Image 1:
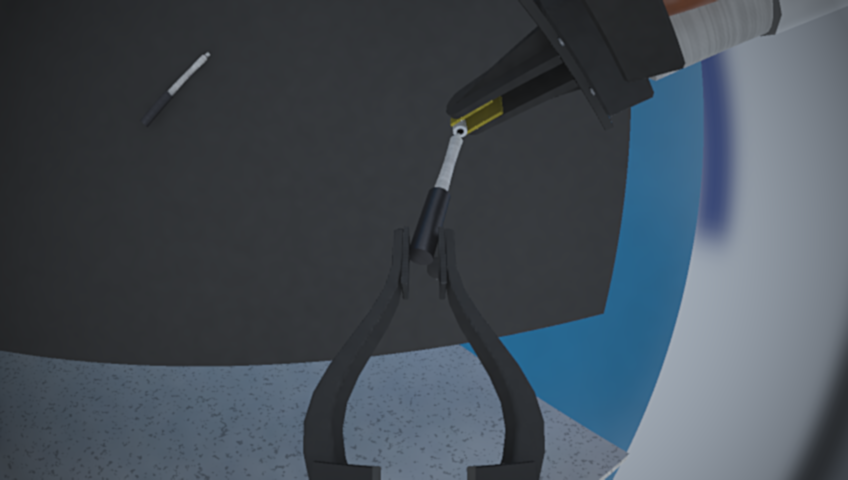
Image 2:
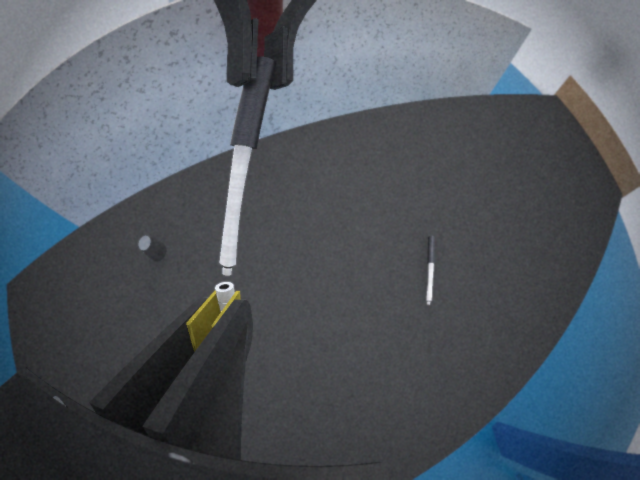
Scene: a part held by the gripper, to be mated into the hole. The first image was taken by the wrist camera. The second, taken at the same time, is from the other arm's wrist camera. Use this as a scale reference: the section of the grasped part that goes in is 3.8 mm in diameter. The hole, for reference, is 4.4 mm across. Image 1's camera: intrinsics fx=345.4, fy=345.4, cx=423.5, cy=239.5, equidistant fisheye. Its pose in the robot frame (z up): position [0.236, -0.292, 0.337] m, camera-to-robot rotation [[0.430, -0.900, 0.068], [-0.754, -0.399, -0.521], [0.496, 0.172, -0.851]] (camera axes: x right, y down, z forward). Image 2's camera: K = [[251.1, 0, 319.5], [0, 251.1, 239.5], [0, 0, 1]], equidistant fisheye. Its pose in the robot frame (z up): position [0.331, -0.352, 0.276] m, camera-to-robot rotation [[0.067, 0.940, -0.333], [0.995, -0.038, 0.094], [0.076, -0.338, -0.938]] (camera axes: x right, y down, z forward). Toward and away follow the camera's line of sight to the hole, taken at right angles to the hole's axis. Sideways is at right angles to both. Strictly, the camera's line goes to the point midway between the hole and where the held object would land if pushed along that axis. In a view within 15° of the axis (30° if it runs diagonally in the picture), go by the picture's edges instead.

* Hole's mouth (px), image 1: (460, 131)
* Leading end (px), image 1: (457, 136)
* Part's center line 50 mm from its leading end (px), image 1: (439, 194)
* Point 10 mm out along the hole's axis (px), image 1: (461, 141)
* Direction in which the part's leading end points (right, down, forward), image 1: [0.24, -0.75, 0.62]
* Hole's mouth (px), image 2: (224, 286)
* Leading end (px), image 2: (226, 273)
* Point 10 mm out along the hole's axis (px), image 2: (220, 265)
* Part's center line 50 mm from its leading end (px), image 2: (243, 148)
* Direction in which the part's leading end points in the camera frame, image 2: [-0.19, 0.96, 0.21]
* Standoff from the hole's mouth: 5.8 mm
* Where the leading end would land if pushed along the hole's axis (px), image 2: (229, 286)
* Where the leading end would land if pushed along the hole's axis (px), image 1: (457, 130)
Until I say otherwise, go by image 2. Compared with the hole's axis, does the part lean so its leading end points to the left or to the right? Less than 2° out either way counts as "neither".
Left
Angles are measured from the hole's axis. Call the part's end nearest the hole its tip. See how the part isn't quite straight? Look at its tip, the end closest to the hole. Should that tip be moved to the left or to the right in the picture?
Right
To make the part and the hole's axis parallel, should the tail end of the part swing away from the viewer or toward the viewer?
Toward
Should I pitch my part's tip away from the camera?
Yes.
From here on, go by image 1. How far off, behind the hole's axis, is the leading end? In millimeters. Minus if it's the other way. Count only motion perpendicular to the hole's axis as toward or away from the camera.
-1.3
